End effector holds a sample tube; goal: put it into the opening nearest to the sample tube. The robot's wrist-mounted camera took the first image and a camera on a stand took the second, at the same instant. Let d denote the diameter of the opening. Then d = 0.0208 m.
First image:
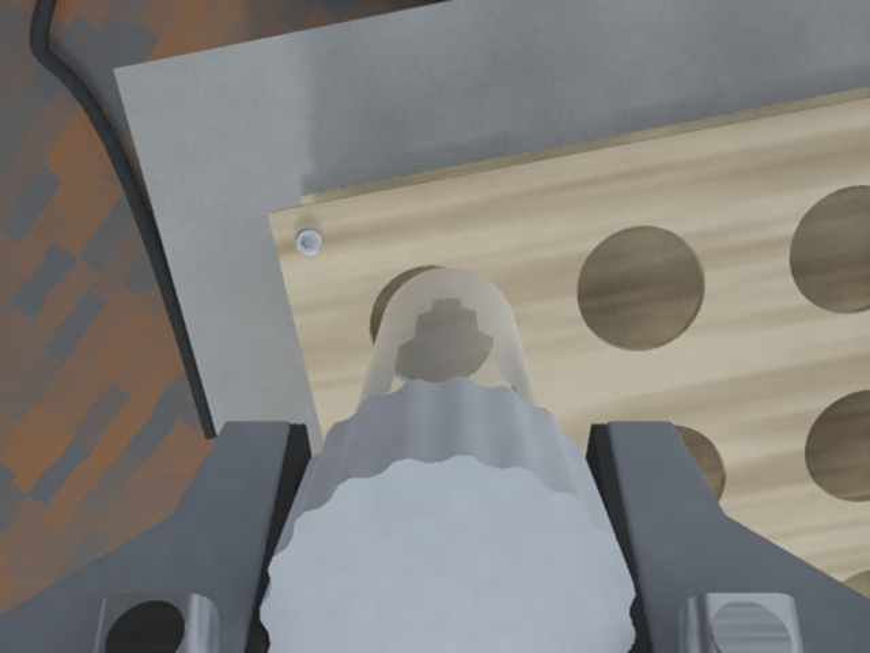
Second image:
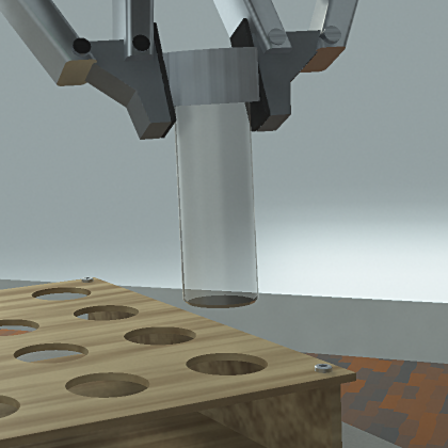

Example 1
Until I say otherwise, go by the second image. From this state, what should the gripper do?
Shift the sample tube 0.9 mm right and 4.8 mm to the far side. Then guide it straight in.
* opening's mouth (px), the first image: (432, 327)
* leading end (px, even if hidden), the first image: (448, 331)
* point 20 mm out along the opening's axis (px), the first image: (429, 365)
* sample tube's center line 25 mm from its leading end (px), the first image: (448, 398)
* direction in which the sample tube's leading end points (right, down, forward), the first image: [0.00, -0.28, 0.96]
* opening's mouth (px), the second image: (226, 363)
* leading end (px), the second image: (220, 301)
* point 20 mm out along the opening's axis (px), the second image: (223, 287)
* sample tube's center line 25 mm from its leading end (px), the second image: (216, 202)
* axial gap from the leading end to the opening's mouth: 17.4 mm
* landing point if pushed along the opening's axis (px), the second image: (223, 369)
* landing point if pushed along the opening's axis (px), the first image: (448, 303)
